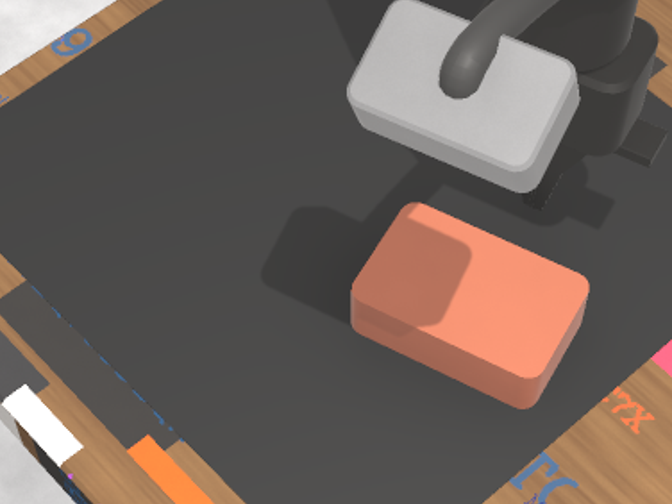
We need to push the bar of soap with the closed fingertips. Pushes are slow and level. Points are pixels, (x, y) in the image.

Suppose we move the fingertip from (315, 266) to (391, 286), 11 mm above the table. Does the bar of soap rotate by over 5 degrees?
No.
